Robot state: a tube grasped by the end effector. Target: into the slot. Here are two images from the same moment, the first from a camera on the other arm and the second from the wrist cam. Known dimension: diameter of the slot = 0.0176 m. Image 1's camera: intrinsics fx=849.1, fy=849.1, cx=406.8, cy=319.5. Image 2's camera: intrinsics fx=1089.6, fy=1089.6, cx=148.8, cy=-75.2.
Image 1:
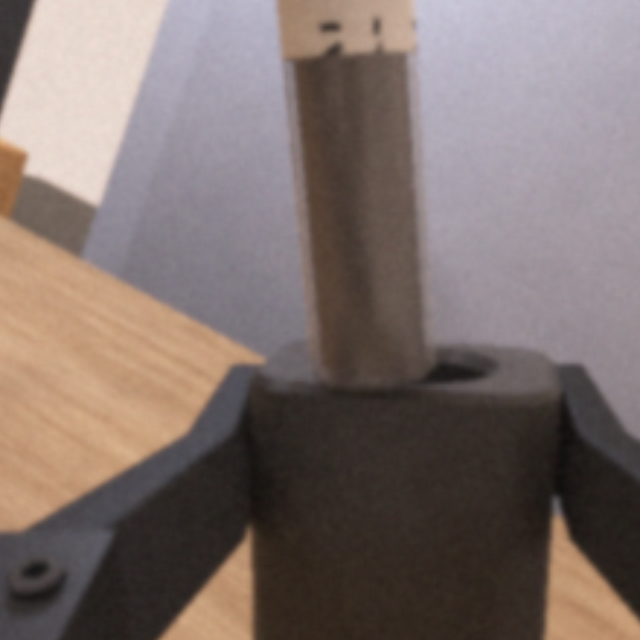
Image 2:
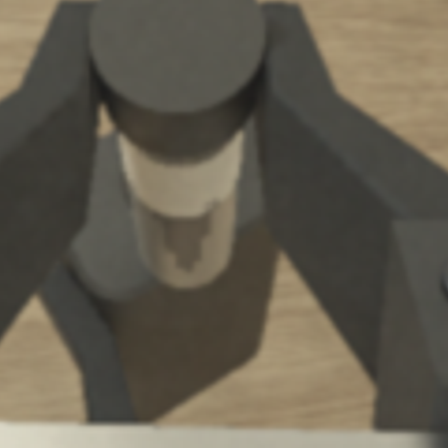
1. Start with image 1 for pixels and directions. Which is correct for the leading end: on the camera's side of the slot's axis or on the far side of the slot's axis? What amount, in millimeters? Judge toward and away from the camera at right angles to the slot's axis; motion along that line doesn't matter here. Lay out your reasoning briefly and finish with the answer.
Image 1: leading end at (374, 371), slot at (426, 363)
Image 2: leading end at (185, 241), slot at (180, 177)
Let g be the gap along the axis, d the offset away from image 1's camera, and s the offset to the right in image 1
s ≈ -7.1 mm
In image 1 it looks -1.3 mm out along the axis: 0.97 g + 0.25 d + 0.01 s = -1.3
In image 2 it looks 1.1 mm across the axis (right is positive): -0.64 d + 0.76 s = 1.1
Solving: g = 1.3 mm, d = -10.2 mm
=> Camera's side, 10.2 mm
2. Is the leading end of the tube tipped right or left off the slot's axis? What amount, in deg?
Right, 5°
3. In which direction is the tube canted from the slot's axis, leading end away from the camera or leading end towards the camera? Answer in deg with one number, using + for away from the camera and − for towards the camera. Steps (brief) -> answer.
If it were straight, the tube would be seen about 75° from end-on
It's seen about 71° from end-on
Its rear end leans 75 - 71 = 4° towards the camera, so its leading end points away from the camera
=> 4
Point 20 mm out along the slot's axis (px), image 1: (430, 224)
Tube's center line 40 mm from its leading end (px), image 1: (349, 53)
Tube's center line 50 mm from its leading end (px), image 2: (181, 133)
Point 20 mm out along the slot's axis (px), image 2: (181, 124)
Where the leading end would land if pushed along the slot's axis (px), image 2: (185, 244)
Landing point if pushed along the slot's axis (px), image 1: (374, 381)
